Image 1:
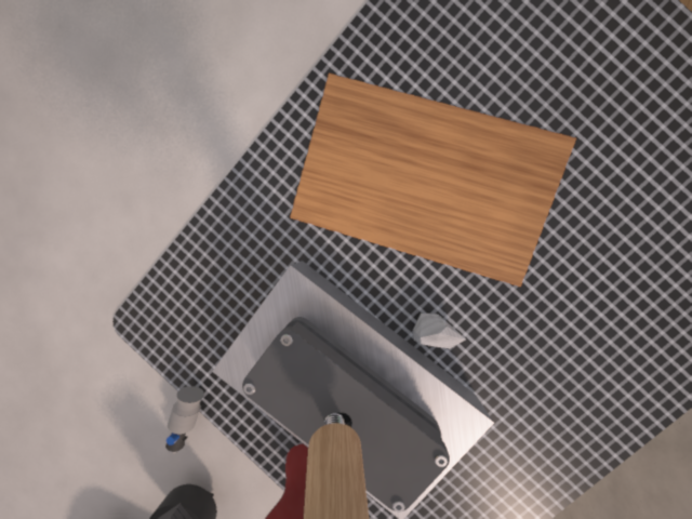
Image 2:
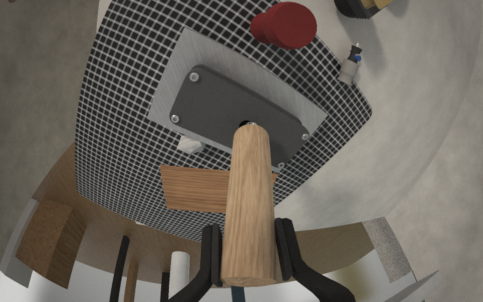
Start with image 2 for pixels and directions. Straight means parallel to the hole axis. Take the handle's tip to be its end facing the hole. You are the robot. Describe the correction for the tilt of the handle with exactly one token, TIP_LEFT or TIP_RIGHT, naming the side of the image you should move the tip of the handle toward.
TIP_LEFT
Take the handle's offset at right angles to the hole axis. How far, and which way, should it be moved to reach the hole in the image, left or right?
4 mm left
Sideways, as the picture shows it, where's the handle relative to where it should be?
Too far right
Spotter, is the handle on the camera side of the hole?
No
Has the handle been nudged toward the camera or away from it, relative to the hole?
Away from it
